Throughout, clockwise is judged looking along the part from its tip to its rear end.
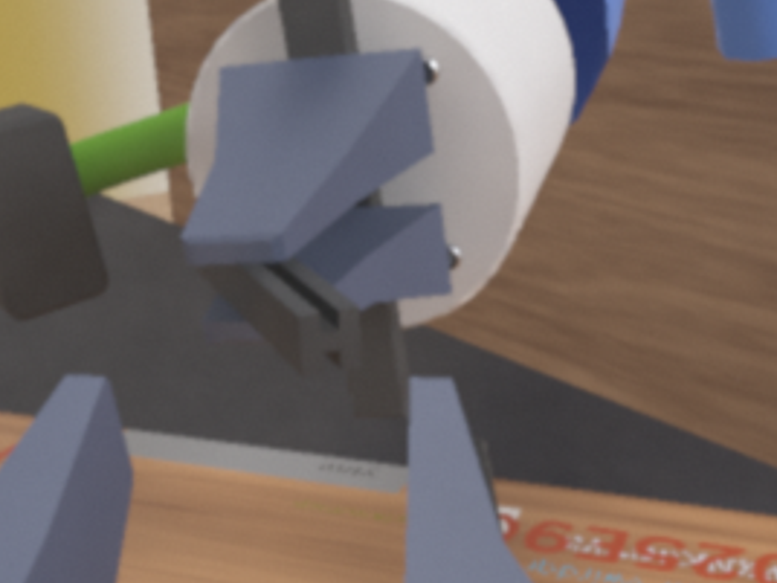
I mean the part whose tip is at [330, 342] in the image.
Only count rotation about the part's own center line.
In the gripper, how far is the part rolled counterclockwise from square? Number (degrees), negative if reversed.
-7.9

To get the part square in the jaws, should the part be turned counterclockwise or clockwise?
counterclockwise
